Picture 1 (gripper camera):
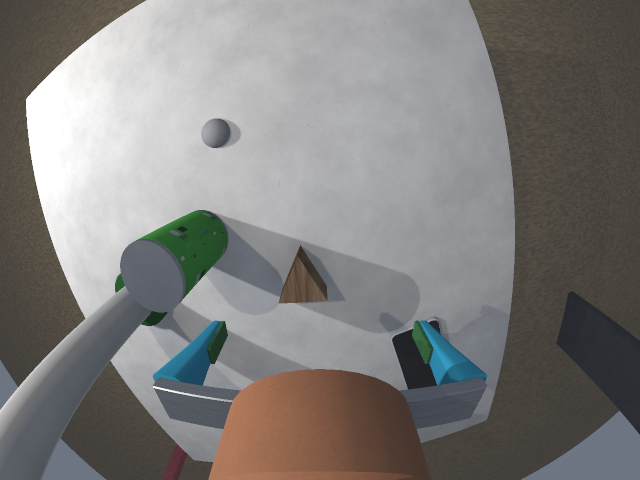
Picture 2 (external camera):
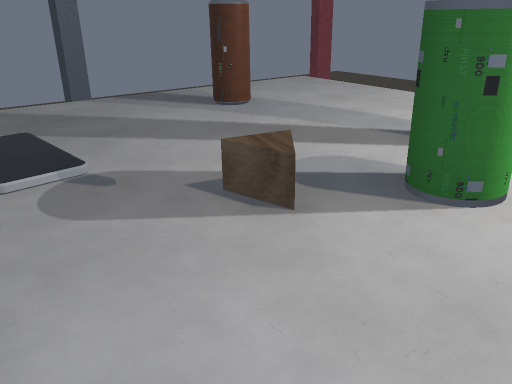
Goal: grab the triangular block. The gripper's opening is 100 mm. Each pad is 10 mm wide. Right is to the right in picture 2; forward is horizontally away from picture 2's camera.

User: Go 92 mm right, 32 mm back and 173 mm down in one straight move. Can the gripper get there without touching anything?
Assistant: Yes
